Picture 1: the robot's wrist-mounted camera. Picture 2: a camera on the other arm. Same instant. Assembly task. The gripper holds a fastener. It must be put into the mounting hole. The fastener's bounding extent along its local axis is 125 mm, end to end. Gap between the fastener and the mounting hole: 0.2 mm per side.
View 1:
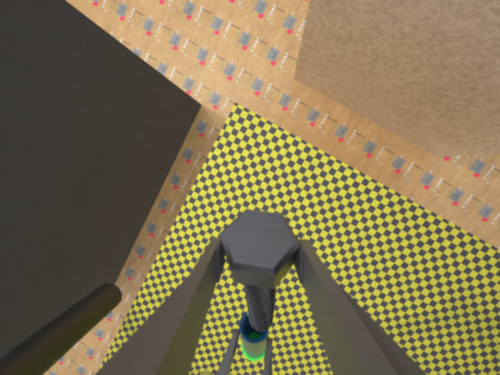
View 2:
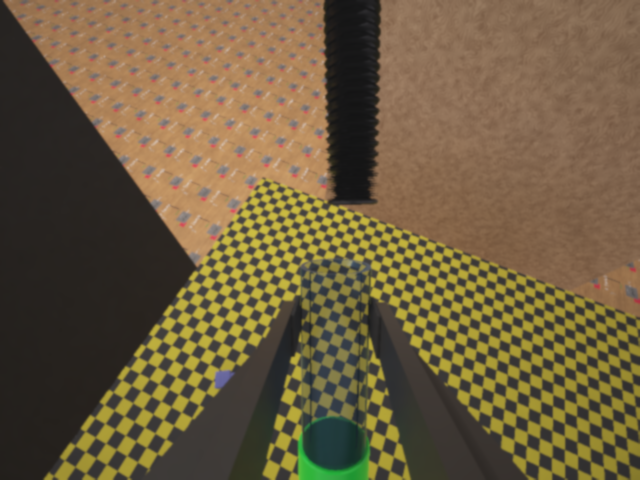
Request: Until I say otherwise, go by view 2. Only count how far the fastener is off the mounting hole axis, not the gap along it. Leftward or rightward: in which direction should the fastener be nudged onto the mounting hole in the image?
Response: Leftward
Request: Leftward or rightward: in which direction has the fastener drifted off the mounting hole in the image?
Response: Rightward
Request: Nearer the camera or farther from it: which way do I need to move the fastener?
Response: Nearer the camera.
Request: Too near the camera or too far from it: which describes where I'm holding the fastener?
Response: Too far from it.
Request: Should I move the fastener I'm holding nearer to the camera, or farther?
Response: I should move it nearer.
